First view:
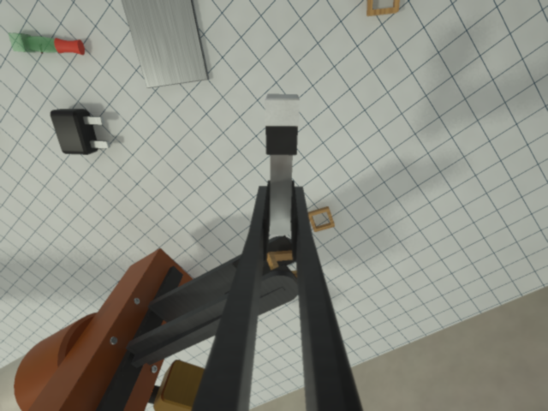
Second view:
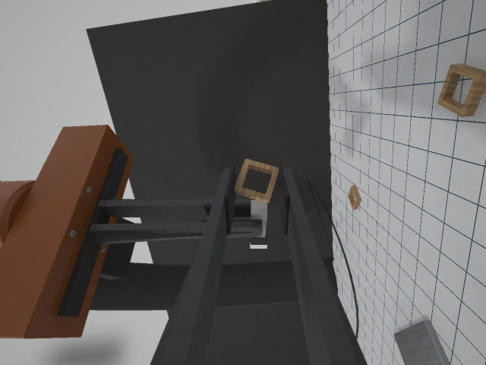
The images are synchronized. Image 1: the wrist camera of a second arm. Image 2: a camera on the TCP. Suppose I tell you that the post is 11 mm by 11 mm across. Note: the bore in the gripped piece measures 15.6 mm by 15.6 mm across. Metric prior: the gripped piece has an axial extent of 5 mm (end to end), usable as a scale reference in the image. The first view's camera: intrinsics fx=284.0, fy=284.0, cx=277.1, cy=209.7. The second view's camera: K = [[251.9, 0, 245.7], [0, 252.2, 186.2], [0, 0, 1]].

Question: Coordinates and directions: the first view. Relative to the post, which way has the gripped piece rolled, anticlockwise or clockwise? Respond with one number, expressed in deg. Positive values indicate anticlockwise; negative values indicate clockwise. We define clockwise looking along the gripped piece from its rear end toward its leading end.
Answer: -18
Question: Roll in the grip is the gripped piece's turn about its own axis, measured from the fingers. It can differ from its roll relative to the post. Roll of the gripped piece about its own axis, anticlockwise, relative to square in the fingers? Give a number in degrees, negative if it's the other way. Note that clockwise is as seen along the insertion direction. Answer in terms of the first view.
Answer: -18
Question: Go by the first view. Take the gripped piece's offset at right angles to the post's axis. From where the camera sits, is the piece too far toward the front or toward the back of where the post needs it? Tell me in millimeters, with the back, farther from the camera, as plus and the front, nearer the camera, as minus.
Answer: -1.3 mm
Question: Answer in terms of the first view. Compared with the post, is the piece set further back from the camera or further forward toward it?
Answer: Further forward
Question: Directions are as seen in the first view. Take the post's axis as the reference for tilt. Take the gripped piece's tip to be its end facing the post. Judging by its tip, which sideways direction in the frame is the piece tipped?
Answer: Right
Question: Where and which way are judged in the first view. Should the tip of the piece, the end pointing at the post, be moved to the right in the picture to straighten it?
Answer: No
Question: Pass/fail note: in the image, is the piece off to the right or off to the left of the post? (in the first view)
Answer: Off to the right
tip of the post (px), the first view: (280, 229)
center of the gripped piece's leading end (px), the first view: (289, 261)
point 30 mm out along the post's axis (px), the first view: (279, 268)
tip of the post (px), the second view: (259, 207)
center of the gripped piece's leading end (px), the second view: (256, 182)
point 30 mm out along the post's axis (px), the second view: (259, 184)
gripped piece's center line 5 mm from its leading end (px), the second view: (256, 179)
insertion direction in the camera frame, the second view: [0.04, 0.50, 0.86]
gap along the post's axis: 23.0 mm
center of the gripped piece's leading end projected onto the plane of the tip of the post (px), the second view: (256, 199)
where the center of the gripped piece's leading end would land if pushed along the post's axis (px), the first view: (290, 230)
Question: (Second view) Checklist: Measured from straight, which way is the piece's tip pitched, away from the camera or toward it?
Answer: The tip is pitched 8° away from the camera.
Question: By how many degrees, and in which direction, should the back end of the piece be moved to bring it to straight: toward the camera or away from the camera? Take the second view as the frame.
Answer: 8°, away from the camera
